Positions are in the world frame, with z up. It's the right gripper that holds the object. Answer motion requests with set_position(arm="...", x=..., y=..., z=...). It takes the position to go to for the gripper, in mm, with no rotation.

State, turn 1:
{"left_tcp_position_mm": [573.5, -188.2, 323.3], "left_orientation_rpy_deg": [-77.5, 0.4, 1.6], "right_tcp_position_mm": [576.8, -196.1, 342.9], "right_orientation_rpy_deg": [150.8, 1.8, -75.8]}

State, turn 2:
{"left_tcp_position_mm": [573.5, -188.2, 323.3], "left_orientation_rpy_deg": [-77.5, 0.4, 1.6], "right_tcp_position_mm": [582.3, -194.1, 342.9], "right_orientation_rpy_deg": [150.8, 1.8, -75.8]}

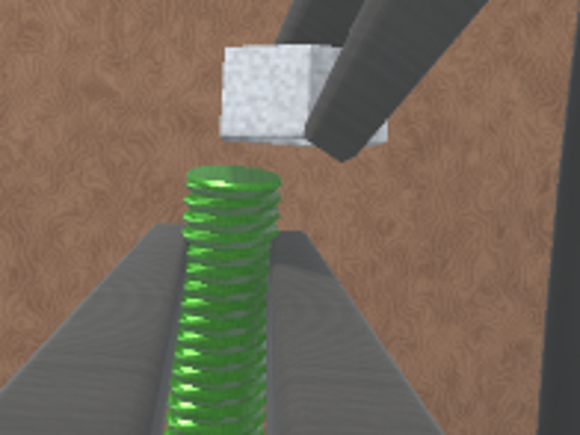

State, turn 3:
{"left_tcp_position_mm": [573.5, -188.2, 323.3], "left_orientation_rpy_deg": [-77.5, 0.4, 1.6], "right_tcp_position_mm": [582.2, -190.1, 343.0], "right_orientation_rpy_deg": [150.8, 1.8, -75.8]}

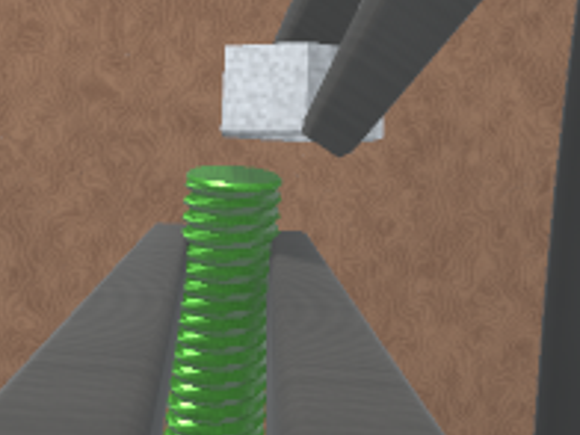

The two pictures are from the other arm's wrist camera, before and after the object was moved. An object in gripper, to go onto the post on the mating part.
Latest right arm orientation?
[150.8, 1.8, -75.8]

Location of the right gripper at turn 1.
[576.8, -196.1, 342.9]

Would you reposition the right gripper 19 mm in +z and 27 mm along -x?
set_position(arm="right", x=555.2, y=-190.1, z=362.0)
